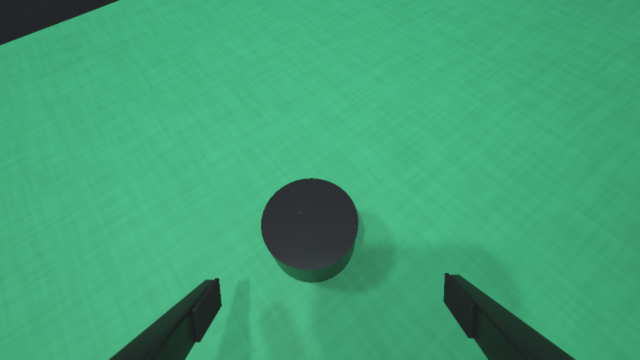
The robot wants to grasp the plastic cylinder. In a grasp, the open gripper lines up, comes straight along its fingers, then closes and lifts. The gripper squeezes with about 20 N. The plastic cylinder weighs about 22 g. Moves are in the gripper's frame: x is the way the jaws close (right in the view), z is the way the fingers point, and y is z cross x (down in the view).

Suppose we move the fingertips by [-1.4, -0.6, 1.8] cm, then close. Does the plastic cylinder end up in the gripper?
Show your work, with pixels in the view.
Open fingertips: [200, 254] and [390, 250]
Their height above the table: 1.1 cm
Way in: clear.
The fingers overlap it by 1.5 cm from their tips.
Width at the pads: 3.4 cm
Once gripped, the pads press on it about 20° from head-on.
Weight: about 22 g
Center of mass: [311, 230]
The pads can hold that.
Answer: Yes.

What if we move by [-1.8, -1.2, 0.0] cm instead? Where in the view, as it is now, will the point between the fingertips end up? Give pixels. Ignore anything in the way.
[276, 256]

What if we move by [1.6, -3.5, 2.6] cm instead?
[366, 174]

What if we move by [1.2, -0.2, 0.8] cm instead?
[363, 272]

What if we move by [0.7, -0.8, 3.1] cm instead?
[344, 235]

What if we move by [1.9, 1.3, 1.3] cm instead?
[380, 301]
